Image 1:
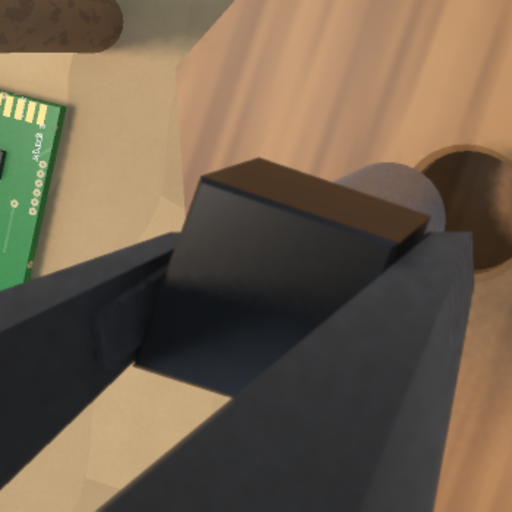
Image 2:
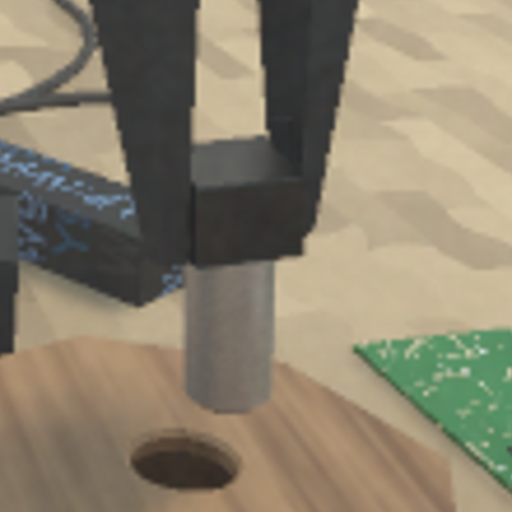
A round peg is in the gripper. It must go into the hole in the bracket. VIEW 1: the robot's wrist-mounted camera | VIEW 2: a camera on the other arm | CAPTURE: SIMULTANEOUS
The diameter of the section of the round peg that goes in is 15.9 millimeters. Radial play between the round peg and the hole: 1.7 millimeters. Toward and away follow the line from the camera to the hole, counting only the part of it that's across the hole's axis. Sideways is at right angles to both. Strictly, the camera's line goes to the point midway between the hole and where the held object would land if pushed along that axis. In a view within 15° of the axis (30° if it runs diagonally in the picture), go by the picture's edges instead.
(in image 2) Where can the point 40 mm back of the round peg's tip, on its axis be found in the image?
(231, 197)
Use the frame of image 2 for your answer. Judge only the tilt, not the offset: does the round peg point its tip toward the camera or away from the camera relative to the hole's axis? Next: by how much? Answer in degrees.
away, 4°
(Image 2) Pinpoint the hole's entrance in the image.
(183, 459)
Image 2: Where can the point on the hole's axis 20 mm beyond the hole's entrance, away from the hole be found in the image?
(192, 360)
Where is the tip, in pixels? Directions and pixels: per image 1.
(391, 216)
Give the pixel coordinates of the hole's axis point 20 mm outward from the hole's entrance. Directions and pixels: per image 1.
(425, 241)
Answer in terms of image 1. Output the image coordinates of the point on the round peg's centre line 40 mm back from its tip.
(291, 287)
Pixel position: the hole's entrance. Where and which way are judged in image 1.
(466, 214)
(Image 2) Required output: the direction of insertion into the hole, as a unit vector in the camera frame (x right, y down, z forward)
[-0.04, 0.96, 0.29]
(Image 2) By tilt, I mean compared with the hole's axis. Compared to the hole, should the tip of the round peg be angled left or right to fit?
Left.
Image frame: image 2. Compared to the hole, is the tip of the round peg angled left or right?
Right.
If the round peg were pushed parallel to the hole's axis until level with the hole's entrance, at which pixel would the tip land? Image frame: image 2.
(222, 454)
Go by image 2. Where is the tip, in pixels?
(227, 397)
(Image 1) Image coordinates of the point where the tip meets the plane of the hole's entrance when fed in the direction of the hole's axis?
(418, 202)
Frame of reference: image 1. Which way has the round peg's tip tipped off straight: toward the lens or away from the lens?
Away from the lens, by 5°.
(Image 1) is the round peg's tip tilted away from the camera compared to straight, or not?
yes
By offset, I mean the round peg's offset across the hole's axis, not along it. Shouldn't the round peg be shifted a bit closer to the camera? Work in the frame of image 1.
Yes
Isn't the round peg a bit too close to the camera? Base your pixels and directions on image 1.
No
